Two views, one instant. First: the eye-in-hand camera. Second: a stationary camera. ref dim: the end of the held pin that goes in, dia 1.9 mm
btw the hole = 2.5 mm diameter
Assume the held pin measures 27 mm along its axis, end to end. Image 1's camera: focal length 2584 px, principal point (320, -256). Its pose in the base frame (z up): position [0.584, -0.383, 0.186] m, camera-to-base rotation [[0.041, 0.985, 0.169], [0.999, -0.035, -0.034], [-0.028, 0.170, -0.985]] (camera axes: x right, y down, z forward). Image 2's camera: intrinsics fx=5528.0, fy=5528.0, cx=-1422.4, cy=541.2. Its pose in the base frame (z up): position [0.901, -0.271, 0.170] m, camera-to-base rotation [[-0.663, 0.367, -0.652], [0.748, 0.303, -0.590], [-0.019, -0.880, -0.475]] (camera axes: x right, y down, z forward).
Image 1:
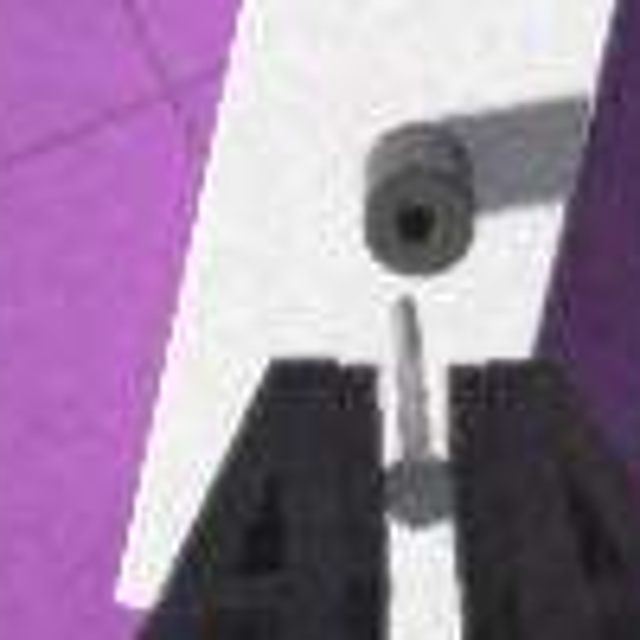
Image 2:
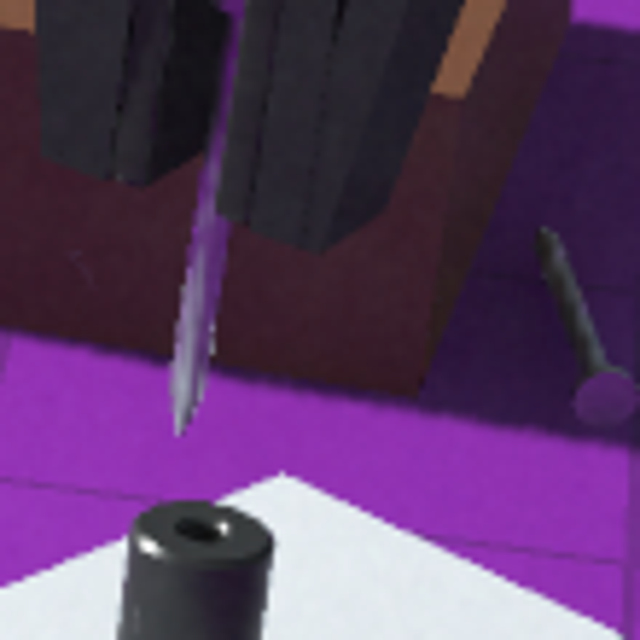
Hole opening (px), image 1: (418, 225)
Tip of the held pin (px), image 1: (403, 294)
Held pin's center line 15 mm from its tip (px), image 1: (411, 397)
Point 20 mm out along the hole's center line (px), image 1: (422, 347)
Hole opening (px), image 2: (203, 529)
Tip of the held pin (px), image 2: (179, 435)
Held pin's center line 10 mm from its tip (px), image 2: (205, 271)
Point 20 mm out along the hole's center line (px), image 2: (248, 198)
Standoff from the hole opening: 6.3 mm
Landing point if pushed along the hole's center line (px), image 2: (166, 538)
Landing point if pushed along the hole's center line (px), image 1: (402, 257)
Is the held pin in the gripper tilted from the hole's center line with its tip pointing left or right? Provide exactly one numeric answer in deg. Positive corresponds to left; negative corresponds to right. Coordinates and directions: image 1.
2
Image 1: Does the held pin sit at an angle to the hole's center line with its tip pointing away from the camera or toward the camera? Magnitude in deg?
1° toward
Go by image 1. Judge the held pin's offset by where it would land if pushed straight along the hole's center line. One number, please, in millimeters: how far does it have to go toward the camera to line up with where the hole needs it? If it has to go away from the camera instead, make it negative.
+2.2 mm
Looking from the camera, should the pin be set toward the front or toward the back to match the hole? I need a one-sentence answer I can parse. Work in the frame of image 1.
It should be set toward the front.
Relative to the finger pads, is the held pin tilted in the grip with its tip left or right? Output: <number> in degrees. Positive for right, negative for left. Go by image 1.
0
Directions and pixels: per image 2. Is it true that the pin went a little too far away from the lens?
No
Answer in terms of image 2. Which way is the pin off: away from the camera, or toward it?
toward
